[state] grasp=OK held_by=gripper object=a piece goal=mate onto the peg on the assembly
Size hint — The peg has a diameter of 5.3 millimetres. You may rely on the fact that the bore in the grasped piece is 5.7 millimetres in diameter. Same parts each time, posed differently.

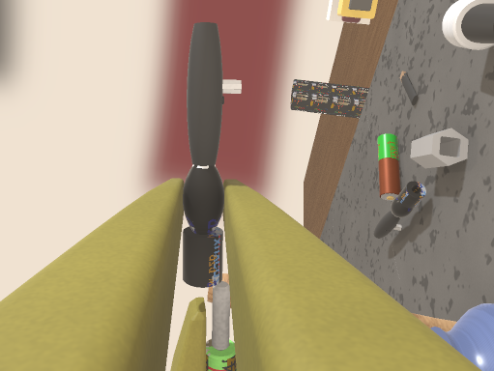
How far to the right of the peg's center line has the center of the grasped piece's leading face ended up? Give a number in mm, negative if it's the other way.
-5.6
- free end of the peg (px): (221, 284)
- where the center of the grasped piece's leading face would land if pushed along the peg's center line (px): (202, 288)
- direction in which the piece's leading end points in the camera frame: [-0.01, 1.00, 0.06]
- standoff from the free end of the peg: 2.8 mm

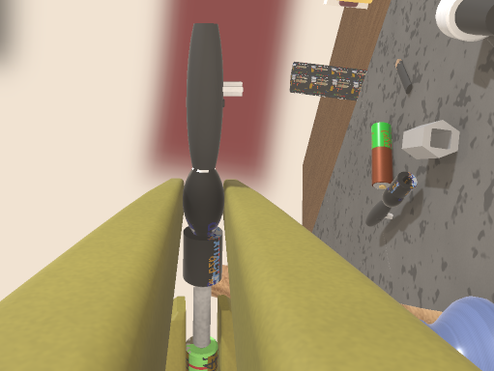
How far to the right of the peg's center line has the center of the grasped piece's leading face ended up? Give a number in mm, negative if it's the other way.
0.0
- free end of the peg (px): (202, 283)
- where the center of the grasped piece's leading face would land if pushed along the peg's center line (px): (202, 283)
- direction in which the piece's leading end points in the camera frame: [-0.01, 0.99, 0.17]
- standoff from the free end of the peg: 2.3 mm

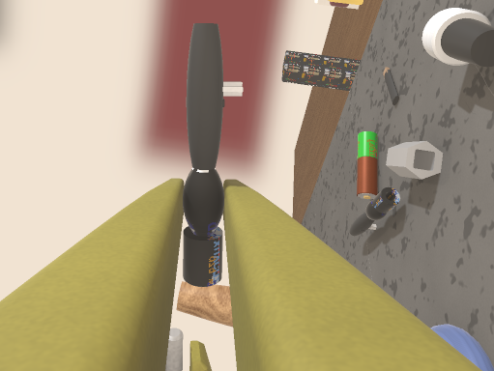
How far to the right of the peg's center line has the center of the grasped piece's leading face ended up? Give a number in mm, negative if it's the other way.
8.0
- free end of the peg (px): (174, 332)
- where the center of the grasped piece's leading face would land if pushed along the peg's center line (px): (201, 321)
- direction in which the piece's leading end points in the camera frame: [-0.01, 0.99, 0.17]
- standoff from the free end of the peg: 15.2 mm

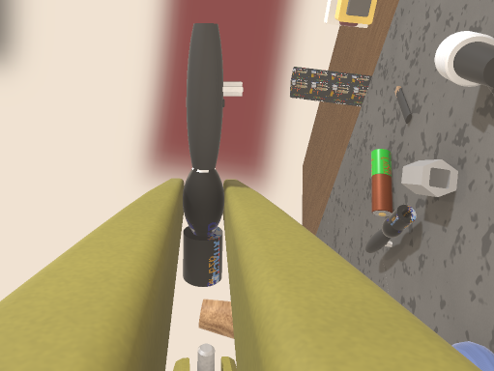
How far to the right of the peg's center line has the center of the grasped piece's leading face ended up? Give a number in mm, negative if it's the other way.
-1.5
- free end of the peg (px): (206, 347)
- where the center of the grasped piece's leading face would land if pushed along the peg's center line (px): (201, 346)
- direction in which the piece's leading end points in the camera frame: [-0.01, 0.99, 0.17]
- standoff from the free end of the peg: 23.3 mm

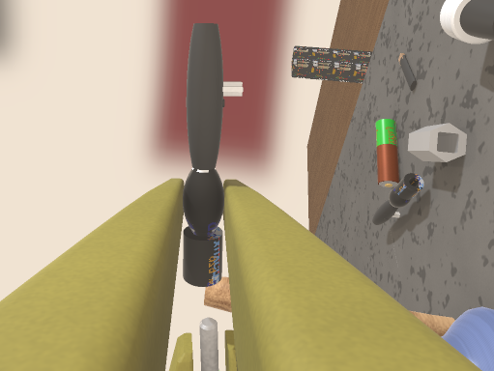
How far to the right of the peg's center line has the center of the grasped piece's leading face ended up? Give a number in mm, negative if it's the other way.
-1.3
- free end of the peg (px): (208, 321)
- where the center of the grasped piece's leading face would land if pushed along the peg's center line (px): (203, 311)
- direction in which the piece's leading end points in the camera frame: [-0.01, 0.99, 0.17]
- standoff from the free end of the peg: 11.7 mm

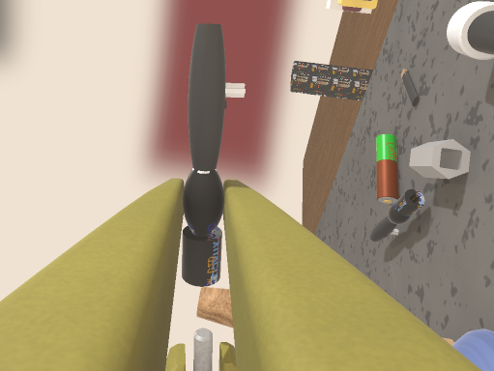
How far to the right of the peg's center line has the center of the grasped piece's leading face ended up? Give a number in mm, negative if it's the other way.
-0.9
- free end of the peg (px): (203, 332)
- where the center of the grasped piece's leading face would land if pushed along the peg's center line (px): (200, 309)
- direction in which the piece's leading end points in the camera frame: [-0.03, 0.98, 0.19]
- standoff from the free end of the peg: 11.1 mm

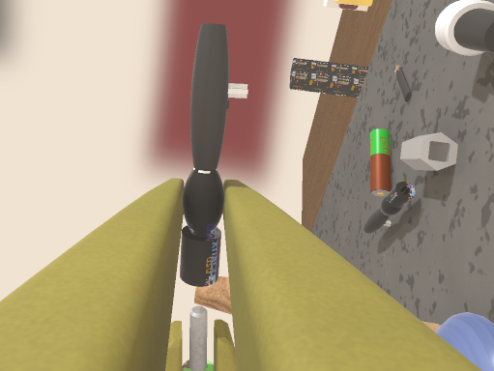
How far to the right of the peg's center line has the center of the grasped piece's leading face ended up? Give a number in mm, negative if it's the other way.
0.0
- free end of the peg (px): (198, 309)
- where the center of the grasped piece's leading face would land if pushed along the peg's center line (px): (198, 306)
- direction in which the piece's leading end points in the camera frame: [-0.05, 0.98, 0.19]
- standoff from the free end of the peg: 10.0 mm

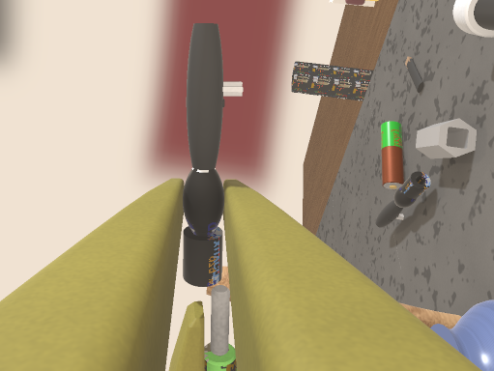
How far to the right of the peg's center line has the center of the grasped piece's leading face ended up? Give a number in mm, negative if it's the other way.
-5.4
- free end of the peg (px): (220, 288)
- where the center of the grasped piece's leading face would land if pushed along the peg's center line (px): (202, 278)
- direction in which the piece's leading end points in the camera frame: [-0.01, 0.99, 0.17]
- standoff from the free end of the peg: 0.6 mm
